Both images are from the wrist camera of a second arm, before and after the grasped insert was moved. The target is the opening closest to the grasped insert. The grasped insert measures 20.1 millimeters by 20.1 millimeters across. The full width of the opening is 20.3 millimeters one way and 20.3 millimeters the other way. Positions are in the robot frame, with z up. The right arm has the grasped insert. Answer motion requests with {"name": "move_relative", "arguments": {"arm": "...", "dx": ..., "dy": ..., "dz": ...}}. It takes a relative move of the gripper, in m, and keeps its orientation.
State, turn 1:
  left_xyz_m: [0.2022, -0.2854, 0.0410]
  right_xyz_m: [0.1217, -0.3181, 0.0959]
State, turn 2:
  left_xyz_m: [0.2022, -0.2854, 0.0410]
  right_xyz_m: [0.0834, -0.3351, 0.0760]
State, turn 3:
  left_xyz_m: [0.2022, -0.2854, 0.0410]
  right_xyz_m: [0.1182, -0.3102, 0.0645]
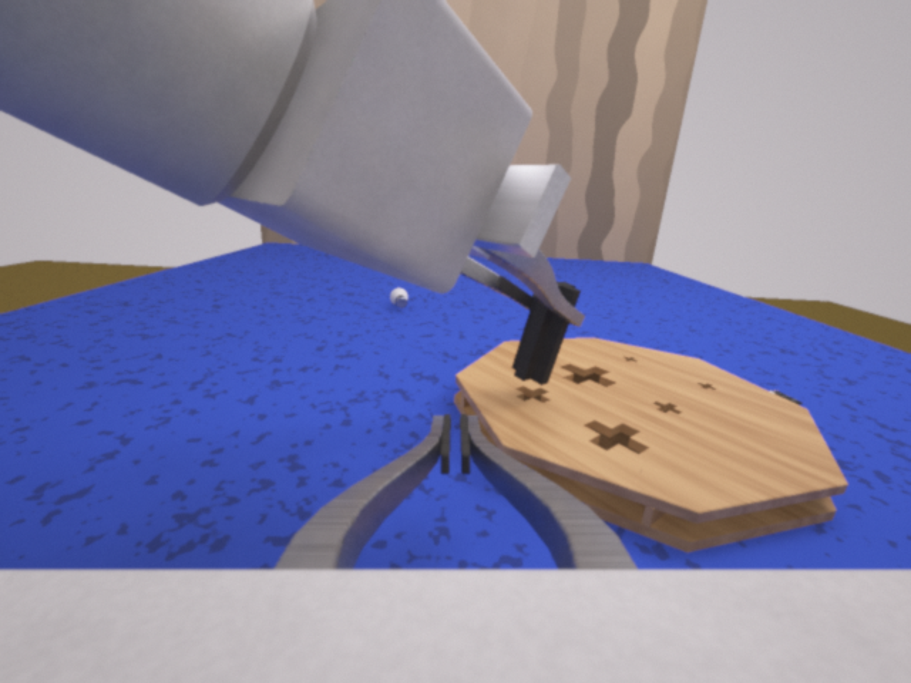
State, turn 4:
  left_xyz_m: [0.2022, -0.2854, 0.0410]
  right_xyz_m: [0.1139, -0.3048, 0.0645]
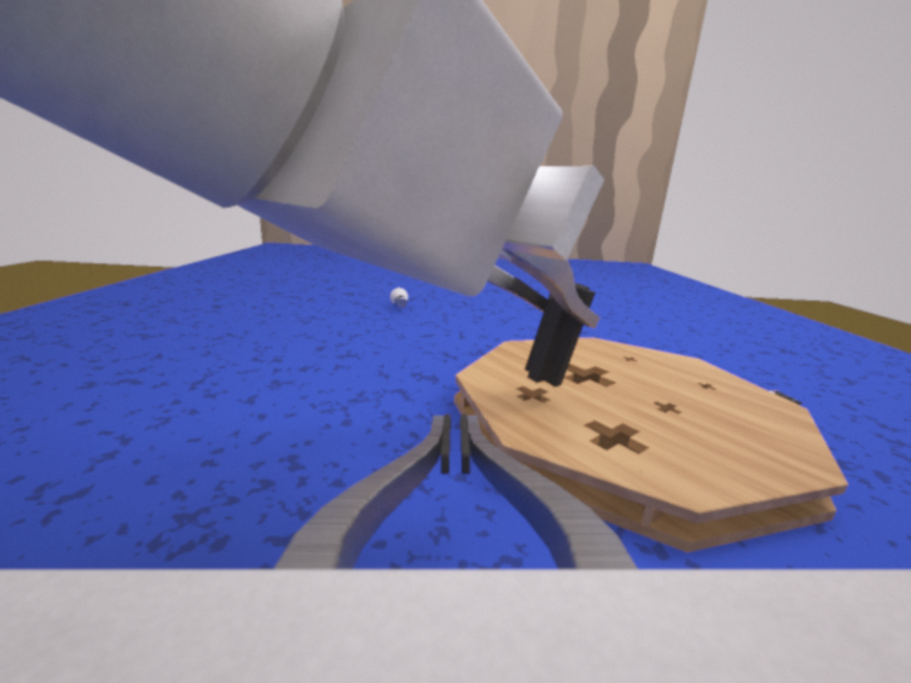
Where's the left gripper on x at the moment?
0.2022
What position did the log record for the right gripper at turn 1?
[0.1217, -0.3181, 0.0959]
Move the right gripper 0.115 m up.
{"name": "move_relative", "arguments": {"arm": "right", "dx": 0.0000, "dy": 0.0000, "dz": 0.1150}}
